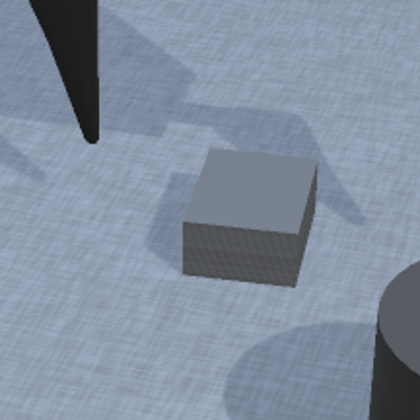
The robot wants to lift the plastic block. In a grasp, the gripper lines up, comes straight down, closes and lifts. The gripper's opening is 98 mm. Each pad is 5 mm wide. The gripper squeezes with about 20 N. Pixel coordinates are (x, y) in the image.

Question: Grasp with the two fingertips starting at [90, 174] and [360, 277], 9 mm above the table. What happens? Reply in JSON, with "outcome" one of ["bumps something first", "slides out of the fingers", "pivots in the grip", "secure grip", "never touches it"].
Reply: {"outcome": "secure grip"}
